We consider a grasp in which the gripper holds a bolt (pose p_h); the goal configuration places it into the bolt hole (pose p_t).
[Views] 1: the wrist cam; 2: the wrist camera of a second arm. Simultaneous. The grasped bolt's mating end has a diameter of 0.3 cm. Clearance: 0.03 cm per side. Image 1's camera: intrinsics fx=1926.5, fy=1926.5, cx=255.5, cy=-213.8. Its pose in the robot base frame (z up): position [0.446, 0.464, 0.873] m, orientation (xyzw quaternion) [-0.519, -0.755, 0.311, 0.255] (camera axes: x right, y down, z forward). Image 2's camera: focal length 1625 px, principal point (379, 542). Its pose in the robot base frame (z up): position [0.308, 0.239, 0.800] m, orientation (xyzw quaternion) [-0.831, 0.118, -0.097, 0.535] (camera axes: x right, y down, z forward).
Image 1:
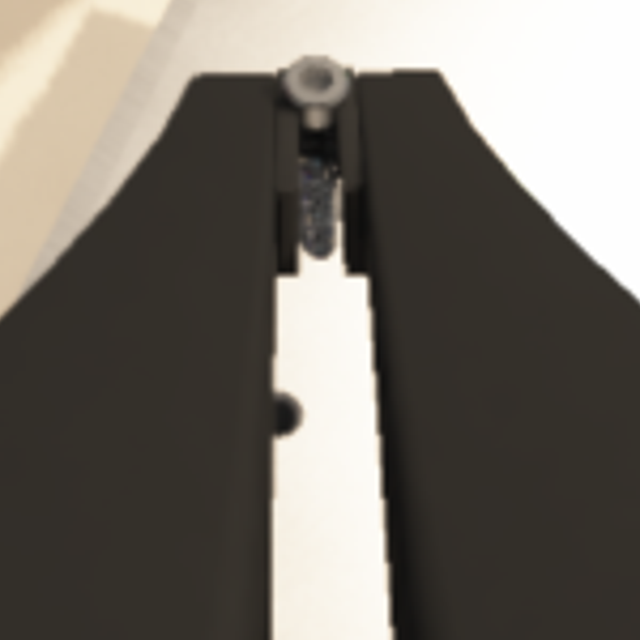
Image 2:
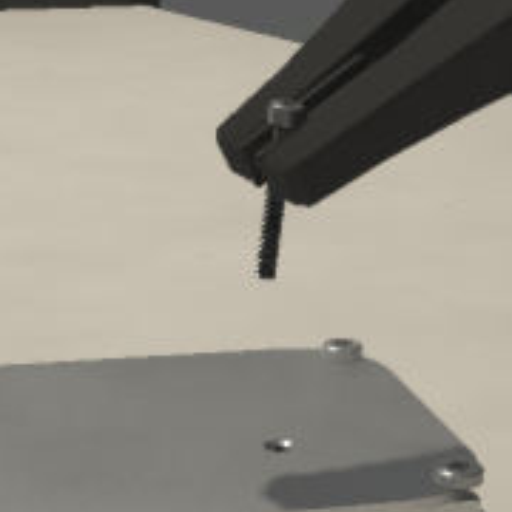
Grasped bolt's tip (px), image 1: (320, 245)
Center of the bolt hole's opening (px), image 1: (278, 414)
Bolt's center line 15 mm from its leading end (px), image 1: (317, 142)
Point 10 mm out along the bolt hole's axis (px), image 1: (286, 352)
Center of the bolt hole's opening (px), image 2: (278, 445)
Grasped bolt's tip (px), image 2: (264, 277)
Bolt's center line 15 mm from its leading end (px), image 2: (279, 167)
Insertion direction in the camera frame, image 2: [-0.03, 0.91, 0.41]
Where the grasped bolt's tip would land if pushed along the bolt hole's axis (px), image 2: (263, 443)
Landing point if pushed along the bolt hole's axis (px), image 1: (297, 400)
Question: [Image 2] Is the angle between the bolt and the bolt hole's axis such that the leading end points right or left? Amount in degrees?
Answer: 7° left
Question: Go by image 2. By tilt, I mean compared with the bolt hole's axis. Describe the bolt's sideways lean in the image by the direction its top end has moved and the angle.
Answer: Right, 7°
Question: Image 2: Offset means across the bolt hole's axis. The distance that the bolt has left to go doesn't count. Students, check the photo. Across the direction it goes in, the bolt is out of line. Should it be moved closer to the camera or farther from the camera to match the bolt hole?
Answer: Closer
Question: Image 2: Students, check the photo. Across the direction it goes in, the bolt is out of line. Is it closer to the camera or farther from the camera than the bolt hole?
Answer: Farther
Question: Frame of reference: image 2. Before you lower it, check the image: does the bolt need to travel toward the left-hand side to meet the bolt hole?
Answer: No
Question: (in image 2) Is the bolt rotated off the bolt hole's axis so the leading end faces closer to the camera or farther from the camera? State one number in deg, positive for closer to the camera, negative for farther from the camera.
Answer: -2
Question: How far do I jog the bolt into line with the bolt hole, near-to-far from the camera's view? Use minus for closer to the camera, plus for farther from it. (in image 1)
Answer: -1.5 mm
